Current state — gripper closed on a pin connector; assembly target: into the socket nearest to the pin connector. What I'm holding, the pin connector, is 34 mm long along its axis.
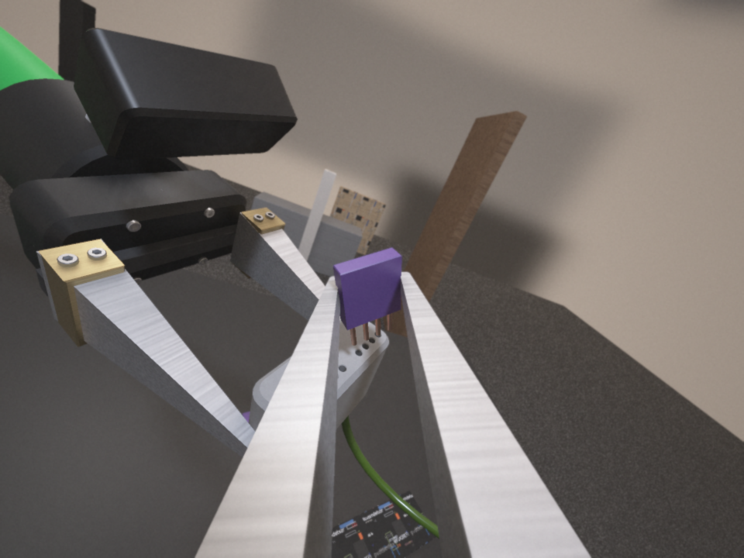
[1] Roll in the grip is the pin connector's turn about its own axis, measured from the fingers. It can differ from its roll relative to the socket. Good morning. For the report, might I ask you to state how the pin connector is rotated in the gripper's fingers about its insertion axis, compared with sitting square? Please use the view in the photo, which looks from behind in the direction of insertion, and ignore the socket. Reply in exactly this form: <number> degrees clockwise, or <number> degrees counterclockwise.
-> 25 degrees counterclockwise
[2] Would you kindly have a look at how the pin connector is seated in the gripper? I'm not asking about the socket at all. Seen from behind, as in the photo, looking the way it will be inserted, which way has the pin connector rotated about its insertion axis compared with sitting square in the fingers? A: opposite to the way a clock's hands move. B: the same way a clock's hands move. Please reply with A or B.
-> A
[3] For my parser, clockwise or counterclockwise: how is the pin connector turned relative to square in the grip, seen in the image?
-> counterclockwise
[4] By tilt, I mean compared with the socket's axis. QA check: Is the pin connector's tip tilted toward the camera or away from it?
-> The tip is tilted 8° away from the camera.
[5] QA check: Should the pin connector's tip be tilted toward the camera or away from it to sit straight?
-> The tip should be tilted 8° toward the camera.
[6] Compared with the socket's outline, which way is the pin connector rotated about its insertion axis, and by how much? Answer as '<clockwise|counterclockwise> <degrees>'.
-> clockwise 30
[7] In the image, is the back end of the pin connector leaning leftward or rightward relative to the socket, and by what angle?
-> Leftward, 18°
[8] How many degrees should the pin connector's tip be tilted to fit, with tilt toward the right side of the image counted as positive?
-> -18°
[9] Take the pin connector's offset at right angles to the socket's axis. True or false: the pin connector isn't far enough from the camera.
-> True
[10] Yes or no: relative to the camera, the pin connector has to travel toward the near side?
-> No
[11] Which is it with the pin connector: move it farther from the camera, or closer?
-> Move it farther from the camera, 7.1 mm.
